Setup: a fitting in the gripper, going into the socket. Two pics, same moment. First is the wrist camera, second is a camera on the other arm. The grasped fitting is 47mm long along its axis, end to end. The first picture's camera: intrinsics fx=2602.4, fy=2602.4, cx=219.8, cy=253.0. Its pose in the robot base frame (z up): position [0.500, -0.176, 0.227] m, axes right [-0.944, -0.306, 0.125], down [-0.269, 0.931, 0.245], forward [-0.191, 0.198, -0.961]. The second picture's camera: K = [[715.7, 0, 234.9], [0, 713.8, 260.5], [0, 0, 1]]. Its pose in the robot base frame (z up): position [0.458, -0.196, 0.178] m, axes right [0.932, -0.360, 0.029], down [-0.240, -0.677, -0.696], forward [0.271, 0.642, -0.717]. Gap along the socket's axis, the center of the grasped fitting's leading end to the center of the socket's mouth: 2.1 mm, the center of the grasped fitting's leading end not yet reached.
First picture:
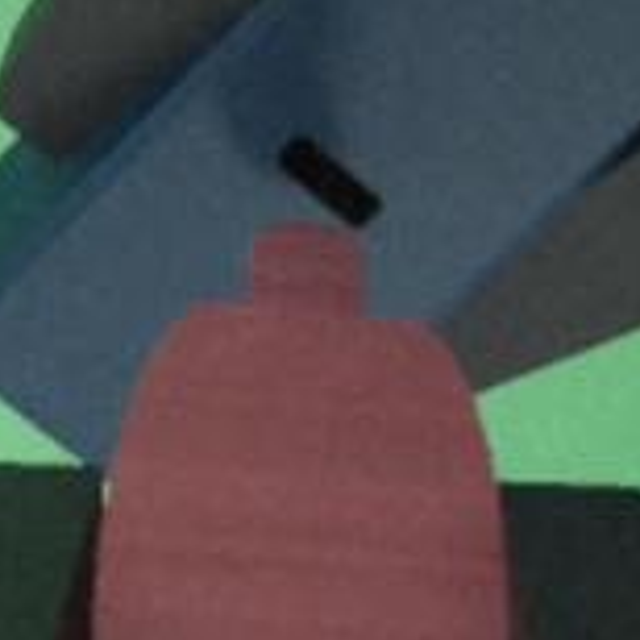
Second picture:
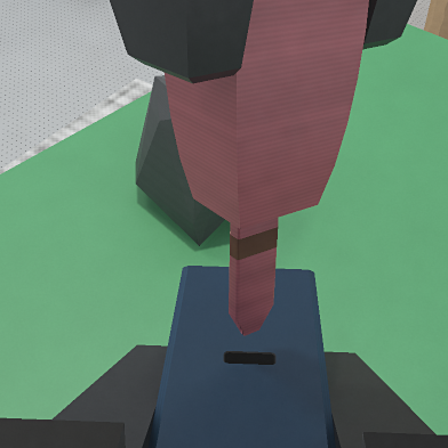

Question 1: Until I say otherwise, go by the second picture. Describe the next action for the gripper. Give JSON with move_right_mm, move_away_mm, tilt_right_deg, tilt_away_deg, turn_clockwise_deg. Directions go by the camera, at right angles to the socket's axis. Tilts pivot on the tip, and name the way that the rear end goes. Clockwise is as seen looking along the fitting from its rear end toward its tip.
{"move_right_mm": 0.0, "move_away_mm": -1.4, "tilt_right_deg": 0, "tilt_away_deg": 0, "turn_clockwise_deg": 38}
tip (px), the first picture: [306, 227]
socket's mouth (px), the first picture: [329, 182]
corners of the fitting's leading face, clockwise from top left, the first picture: [284, 218], [329, 222], [328, 235], [283, 231]
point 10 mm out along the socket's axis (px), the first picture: [326, 294]
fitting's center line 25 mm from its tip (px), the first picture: [293, 566]
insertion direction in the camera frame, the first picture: [0.05, -0.45, 0.89]
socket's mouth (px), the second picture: [249, 357]
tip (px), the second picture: [250, 331]
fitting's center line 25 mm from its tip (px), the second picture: [260, 73]
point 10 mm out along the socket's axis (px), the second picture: [253, 268]
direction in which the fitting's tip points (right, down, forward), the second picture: [-0.02, 0.87, 0.50]
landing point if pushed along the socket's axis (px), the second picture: [249, 349]
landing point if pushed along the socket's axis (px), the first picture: [307, 204]
